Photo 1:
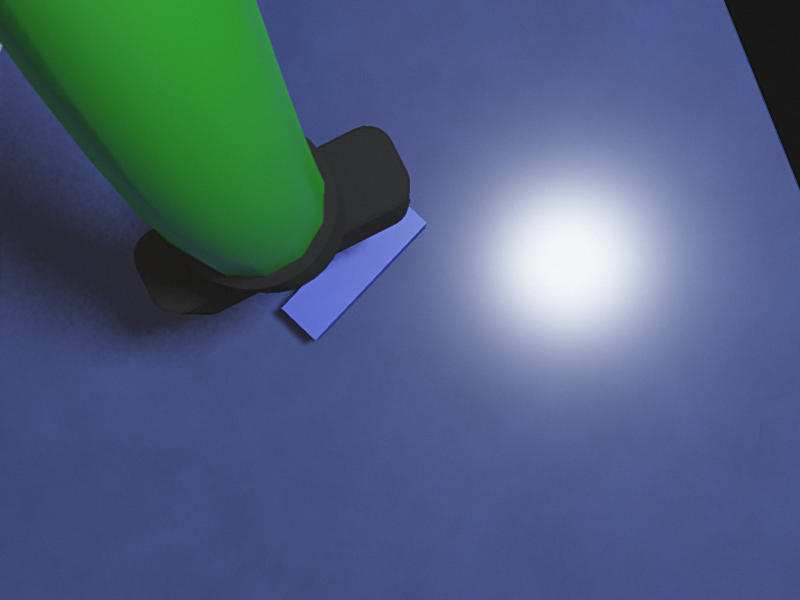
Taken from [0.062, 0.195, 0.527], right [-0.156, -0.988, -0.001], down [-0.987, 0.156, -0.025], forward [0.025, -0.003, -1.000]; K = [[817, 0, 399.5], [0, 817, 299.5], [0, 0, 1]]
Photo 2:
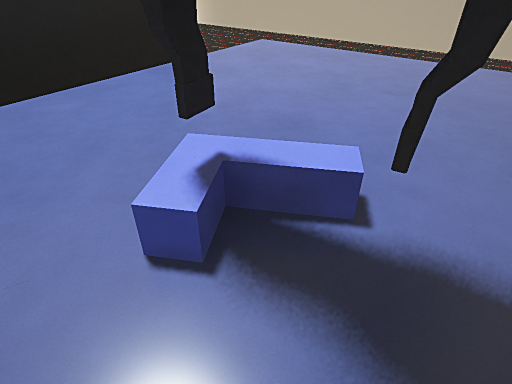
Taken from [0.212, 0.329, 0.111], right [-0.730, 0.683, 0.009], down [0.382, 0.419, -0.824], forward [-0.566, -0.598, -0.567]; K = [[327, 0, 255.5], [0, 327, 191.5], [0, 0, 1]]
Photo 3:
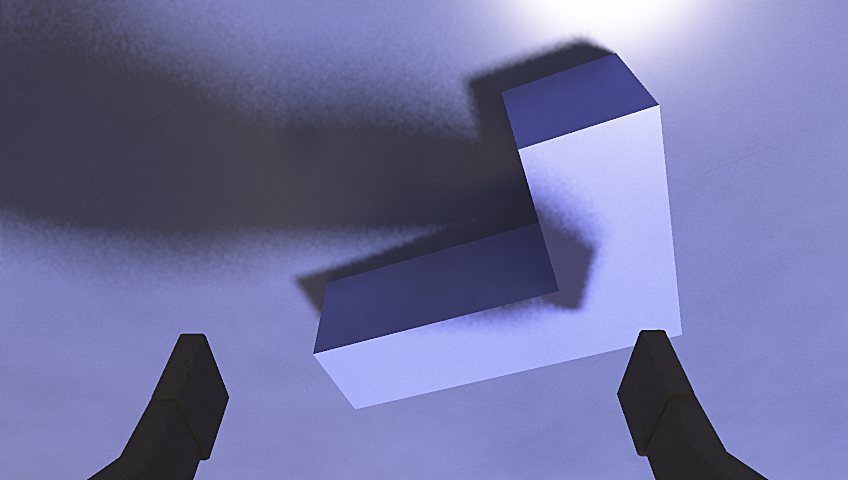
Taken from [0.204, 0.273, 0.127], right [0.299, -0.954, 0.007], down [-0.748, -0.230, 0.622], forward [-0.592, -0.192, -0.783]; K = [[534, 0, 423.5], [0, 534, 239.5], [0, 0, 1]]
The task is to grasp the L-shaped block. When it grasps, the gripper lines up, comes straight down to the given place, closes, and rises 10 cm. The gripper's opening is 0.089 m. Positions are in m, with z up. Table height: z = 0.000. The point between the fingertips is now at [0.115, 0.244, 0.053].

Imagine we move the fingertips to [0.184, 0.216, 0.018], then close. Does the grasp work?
No

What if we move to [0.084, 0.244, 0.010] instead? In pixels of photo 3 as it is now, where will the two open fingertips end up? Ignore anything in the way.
[252, 314] and [534, 311]

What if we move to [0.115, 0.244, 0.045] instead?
[230, 334] and [616, 331]

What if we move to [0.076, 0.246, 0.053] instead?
[201, 455] and [543, 452]

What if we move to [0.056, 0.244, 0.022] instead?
[233, 398] and [504, 396]

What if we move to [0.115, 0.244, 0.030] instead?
[246, 291] and [598, 288]
